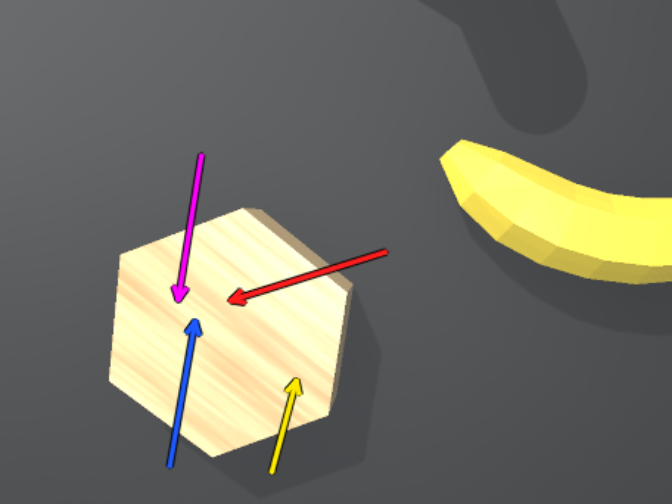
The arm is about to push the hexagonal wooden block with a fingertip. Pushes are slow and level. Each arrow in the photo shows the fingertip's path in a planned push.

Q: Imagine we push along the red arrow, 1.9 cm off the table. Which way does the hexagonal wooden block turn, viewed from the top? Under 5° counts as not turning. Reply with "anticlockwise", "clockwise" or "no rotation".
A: anticlockwise
